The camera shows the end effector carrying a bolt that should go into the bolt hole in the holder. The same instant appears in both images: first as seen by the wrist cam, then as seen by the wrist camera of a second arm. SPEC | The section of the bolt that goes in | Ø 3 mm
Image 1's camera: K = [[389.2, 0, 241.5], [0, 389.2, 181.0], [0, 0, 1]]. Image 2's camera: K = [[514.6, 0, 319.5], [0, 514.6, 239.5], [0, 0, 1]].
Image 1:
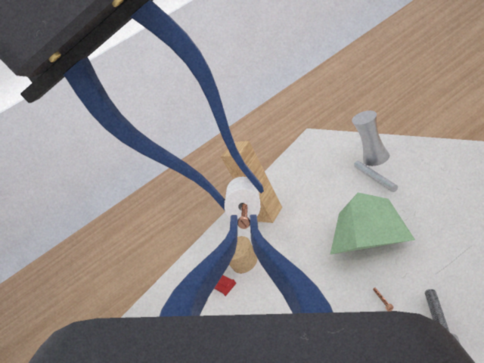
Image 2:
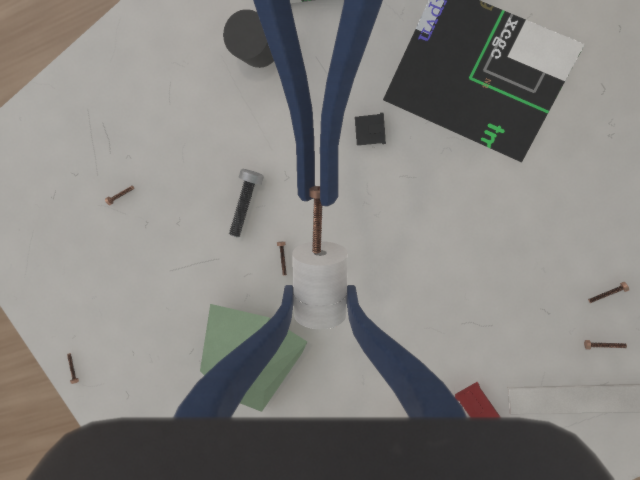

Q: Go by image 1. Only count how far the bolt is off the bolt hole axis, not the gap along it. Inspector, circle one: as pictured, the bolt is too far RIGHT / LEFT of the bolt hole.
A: Right
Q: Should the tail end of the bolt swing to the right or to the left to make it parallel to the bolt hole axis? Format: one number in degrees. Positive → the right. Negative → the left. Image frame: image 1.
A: 1
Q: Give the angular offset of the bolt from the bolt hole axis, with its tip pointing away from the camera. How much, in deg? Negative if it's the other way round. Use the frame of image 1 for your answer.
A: -1
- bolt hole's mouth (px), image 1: (242, 206)
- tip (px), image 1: (244, 206)
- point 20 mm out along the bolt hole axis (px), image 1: (242, 221)
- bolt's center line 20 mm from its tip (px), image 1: (243, 222)
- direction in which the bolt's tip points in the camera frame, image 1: [0.03, -0.30, 0.95]
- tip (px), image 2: (316, 251)
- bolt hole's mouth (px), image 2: (320, 252)
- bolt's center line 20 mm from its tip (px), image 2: (318, 194)
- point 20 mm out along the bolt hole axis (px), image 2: (320, 195)
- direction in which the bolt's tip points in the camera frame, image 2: [-0.03, 0.91, 0.42]
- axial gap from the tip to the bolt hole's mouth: 0 mm
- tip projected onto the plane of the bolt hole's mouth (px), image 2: (316, 252)
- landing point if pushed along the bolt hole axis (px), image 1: (244, 206)
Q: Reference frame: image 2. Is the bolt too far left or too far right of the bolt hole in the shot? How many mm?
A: Left, 1 mm
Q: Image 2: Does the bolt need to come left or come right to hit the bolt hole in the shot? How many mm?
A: Right, 1 mm
